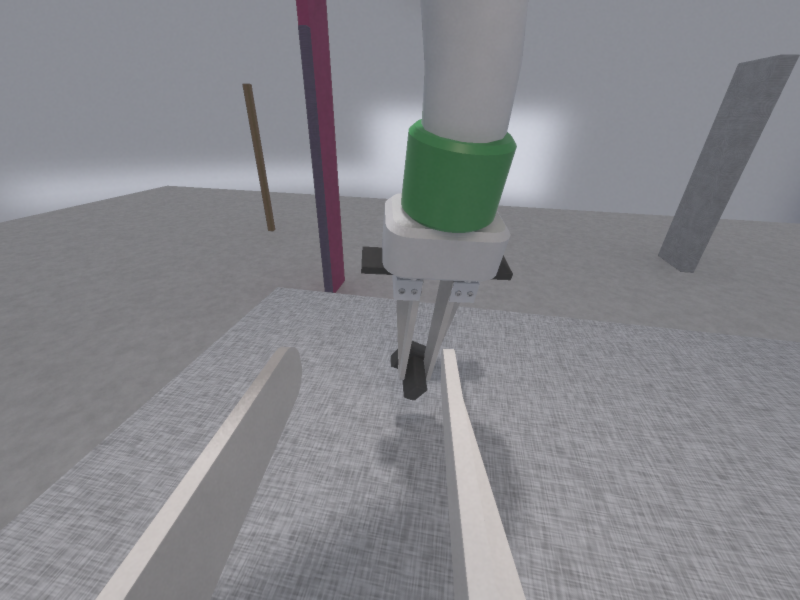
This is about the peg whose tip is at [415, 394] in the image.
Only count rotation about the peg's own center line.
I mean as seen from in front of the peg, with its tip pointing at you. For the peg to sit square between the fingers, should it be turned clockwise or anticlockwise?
anticlockwise
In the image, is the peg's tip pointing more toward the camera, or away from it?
toward
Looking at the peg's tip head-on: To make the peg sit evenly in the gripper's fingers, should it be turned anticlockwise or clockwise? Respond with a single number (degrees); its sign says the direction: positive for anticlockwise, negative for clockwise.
+27
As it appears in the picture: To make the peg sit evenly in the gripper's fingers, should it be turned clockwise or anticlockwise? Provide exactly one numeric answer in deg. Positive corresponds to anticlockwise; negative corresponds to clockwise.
+27
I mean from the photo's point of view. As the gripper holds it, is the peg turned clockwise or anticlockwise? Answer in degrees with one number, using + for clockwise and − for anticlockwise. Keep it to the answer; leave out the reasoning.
+27
